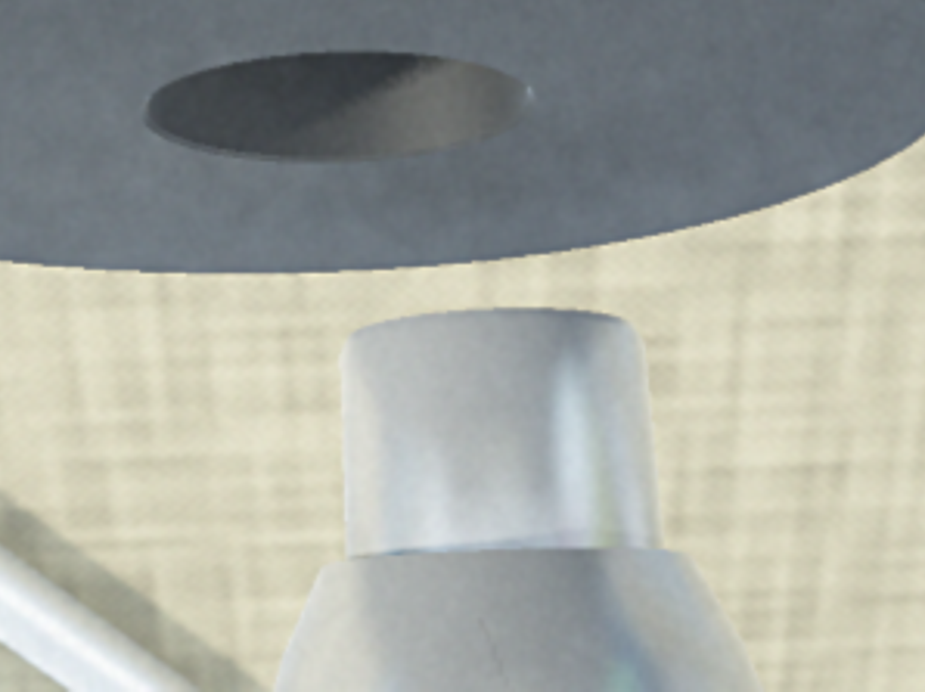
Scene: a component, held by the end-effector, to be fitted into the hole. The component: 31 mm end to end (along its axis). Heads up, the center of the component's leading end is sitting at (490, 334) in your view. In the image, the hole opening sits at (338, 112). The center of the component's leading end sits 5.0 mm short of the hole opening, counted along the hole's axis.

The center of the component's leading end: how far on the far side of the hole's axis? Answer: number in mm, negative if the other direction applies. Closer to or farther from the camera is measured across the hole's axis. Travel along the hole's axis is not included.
10.0

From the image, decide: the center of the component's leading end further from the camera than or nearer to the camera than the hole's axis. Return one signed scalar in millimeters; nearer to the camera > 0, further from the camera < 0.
-10.0

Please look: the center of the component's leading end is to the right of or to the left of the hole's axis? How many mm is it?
4.5 mm right

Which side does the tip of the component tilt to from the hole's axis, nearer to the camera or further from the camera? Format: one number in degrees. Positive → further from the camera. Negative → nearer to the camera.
0

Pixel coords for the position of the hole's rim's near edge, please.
(327, 53)

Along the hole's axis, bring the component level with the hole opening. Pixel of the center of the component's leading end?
(480, 187)
